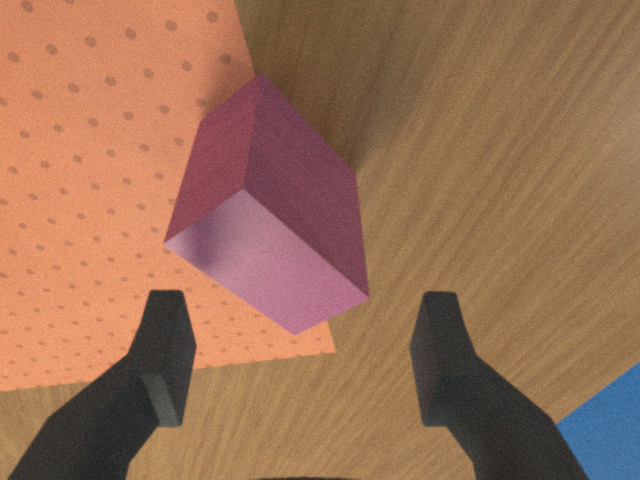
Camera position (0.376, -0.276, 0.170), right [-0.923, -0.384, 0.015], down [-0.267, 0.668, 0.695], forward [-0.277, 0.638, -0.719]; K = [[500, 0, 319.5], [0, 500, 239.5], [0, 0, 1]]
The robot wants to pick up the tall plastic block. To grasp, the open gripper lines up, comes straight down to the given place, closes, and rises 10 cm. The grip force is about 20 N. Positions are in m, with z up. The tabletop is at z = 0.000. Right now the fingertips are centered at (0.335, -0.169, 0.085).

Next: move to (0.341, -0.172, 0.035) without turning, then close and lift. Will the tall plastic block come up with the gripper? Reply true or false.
false

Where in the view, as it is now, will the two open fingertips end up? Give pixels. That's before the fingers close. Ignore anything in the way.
(199, 195) and (381, 197)
